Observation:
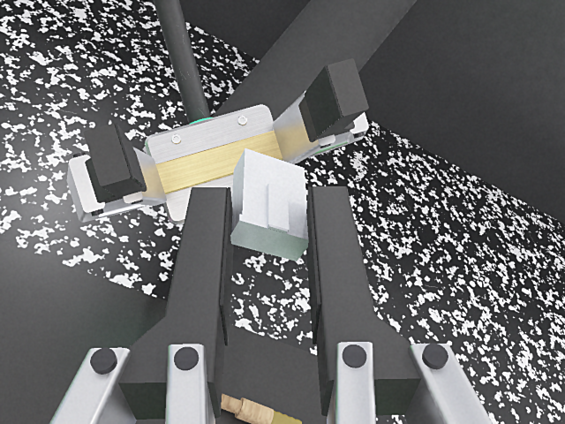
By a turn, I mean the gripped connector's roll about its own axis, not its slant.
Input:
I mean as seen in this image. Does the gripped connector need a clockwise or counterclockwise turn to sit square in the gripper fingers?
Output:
counterclockwise
